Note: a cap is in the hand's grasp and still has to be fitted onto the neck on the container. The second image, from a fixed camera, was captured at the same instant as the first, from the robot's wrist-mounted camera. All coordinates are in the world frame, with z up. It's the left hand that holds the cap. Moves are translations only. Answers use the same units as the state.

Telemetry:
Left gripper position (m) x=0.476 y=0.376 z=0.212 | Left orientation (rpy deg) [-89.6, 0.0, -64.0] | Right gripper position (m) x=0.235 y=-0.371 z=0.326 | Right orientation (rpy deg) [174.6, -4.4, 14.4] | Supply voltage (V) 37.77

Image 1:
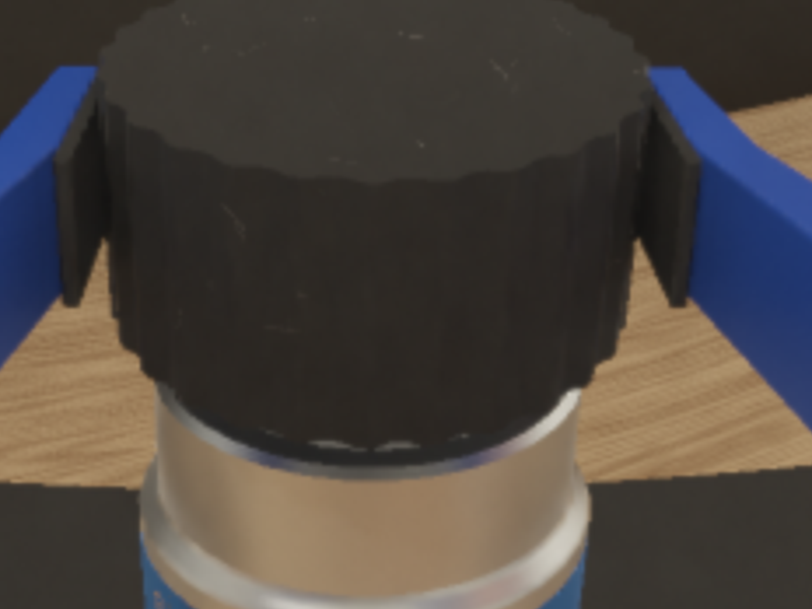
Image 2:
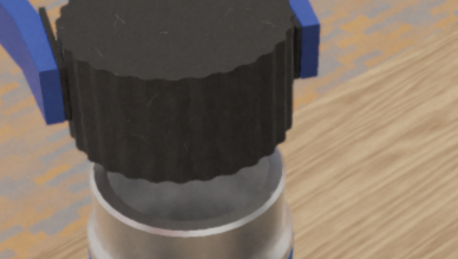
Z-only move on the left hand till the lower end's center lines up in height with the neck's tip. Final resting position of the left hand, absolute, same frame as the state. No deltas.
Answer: x=0.476 y=0.376 z=0.200
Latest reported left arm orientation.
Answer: [-89.6, 0.0, -64.0]
